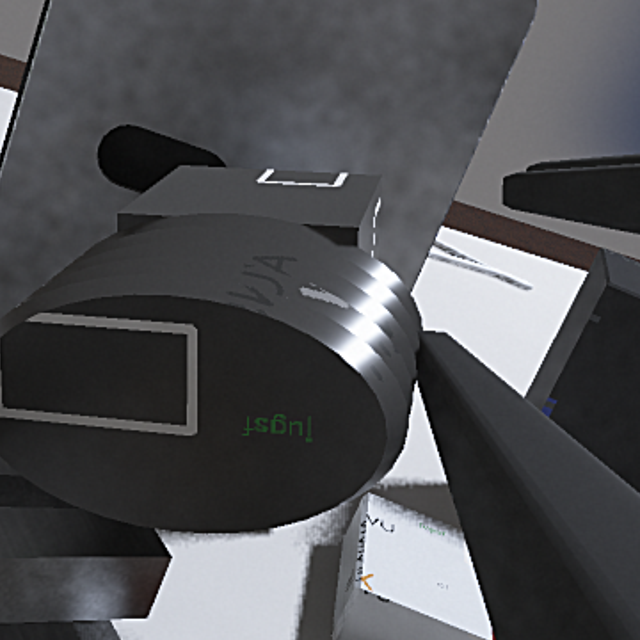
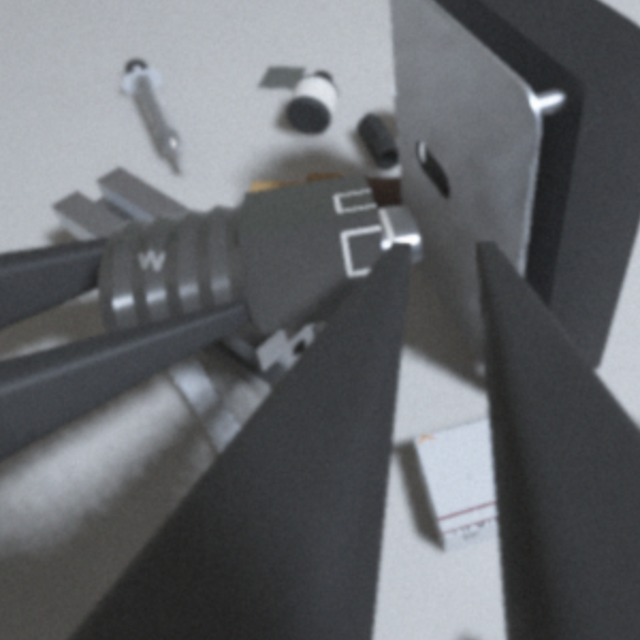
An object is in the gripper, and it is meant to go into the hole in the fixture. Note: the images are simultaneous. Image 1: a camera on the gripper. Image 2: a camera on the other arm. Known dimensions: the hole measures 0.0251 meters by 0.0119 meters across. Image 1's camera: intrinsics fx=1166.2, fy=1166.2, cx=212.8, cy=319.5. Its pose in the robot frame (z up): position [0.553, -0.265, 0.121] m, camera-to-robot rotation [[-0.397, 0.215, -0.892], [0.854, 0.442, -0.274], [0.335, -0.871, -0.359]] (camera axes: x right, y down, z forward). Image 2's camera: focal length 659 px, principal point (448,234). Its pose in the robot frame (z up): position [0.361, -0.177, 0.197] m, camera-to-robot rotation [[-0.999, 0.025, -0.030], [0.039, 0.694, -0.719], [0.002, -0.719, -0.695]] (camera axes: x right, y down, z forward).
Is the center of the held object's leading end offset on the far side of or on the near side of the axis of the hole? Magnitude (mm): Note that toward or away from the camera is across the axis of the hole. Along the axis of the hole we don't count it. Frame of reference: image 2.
near side, 16.8 mm
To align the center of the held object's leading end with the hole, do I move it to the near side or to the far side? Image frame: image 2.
far side
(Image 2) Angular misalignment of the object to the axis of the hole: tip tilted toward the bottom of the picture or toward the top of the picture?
down
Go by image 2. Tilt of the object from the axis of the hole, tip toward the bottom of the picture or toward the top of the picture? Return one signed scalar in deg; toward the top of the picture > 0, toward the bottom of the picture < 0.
-8.8
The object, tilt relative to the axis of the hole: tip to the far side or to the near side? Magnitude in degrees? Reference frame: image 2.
near side, 10.0 degrees
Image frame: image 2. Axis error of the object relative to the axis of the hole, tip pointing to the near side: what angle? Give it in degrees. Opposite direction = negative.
+10.0
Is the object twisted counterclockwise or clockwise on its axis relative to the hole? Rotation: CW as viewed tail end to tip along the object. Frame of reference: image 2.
counterclockwise
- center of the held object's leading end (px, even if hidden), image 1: (287,240)
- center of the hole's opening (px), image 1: (163,168)
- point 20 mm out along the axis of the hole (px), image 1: (158,199)
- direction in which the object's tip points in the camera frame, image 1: [0.22, -0.31, 0.93]
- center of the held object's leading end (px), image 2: (414,232)
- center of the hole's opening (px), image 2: (432,169)
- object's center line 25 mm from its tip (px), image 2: (327,247)
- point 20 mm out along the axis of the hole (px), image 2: (374,187)
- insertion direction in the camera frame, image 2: [0.89, -0.32, 0.33]
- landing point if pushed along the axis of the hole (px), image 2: (467,213)
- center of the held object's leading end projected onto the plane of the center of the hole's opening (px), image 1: (282,210)
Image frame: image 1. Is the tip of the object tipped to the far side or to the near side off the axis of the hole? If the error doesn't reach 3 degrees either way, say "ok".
far side
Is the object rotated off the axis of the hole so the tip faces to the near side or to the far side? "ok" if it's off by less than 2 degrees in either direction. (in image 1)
far side
